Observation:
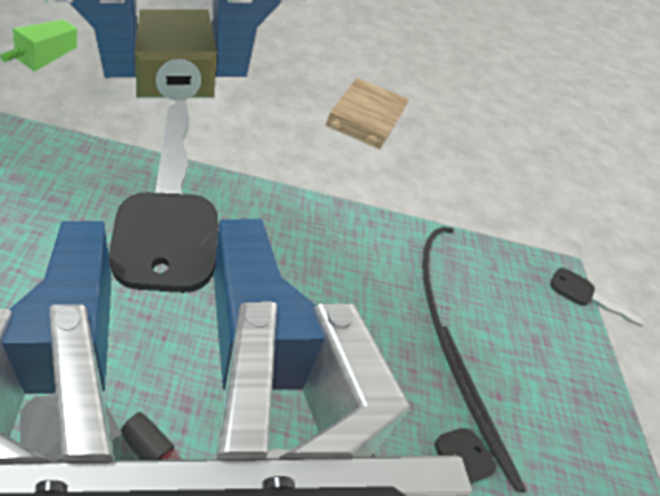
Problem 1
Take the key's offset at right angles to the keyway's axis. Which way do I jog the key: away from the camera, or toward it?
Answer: toward

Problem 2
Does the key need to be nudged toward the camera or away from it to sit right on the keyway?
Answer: Toward it

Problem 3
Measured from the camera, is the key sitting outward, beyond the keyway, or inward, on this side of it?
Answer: Outward

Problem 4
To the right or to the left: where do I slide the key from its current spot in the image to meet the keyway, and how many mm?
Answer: To the left, 1 mm

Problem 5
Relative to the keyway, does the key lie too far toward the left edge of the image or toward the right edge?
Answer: It lies too far toward the right edge.

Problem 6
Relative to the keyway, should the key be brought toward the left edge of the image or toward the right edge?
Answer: It should be brought toward the left edge.

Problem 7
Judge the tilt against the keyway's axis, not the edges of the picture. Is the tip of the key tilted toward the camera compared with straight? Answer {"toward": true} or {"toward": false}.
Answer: {"toward": true}

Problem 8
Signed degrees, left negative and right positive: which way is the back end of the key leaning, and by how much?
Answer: -8°

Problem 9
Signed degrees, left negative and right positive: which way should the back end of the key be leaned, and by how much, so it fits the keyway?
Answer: +8°
